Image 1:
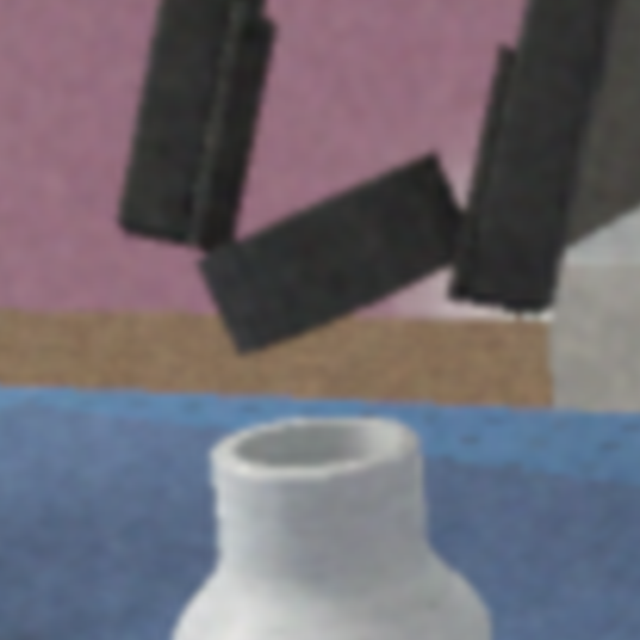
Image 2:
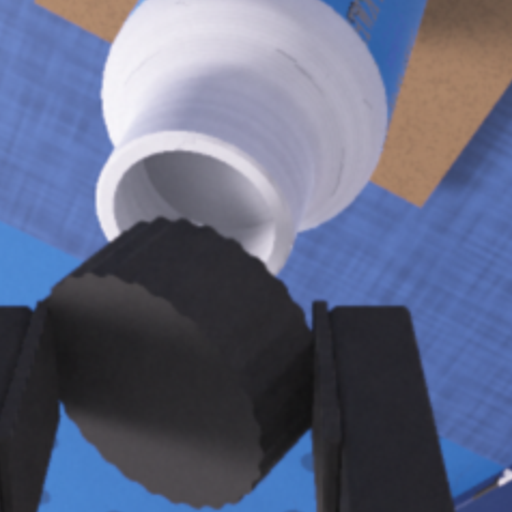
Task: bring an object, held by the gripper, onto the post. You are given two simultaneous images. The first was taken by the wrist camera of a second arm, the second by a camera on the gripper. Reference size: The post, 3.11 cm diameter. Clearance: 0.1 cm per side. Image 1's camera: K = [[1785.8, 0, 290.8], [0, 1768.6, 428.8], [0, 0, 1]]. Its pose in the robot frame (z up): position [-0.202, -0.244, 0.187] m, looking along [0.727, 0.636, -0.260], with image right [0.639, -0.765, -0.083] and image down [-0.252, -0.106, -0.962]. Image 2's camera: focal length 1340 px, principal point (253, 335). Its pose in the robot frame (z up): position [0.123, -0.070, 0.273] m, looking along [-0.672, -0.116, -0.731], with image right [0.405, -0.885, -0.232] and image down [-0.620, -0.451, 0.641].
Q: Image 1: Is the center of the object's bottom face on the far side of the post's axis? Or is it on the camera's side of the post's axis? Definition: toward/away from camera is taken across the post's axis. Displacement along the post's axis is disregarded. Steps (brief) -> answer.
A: Image 1: leading end at (357, 300), post at (315, 443)
Image 2: leading end at (210, 335), post at (192, 221)
Let g be the gap along the axis, d the offset away from image 1's camera, and s the offset to the right in image 1
s ≈ 7.7 mm
In image 1 it looks 20.2 mm out along the axis: 0.96 g + 0.27 d = 20.2
In image 2 it looks 13.5 mm out along the axis: 0.64 g - 0.62 d - 0.46 s = 13.5
Solving: g = 22.3 mm, d = -4.5 mm
So: camera's side
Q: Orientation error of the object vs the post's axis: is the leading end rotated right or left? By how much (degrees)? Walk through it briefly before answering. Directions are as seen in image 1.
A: Leading end at (357, 300)
10 mm back along its center line: (328, 237)
If it were straight, that would be at (352, 232)
The difference has a component of 23.9 px left
At about 7.01 px/mm, that's 23.9 / 7.01 = 3.4 mm
Its back end leans asin(3.4 / 10) = 20° that way, so its leading end points right
So: right, 20°
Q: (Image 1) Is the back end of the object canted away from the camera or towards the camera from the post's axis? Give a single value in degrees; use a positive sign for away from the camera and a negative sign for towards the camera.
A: 6
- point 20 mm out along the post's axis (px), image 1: (305, 313)
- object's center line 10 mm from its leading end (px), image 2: (167, 375)
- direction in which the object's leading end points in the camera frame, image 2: [0.56, -0.53, 0.63]
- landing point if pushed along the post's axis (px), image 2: (248, 242)
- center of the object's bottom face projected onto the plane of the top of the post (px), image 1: (368, 447)
